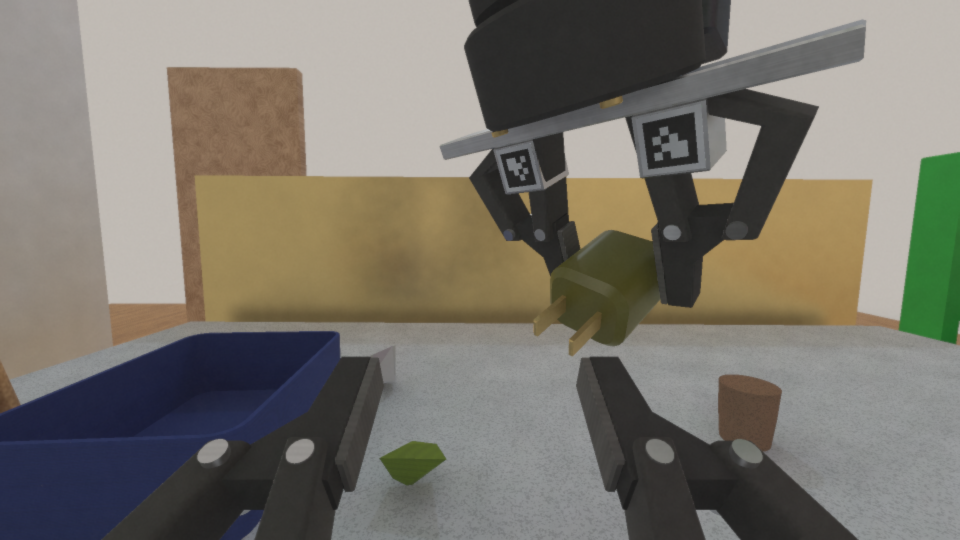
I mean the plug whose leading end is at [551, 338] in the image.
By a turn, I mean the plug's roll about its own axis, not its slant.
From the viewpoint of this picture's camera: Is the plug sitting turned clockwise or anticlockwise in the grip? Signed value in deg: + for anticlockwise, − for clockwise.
-17

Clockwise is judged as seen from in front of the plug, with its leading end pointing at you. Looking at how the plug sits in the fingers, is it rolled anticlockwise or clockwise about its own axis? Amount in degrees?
17° clockwise

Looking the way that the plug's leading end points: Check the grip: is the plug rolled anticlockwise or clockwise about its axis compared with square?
anticlockwise
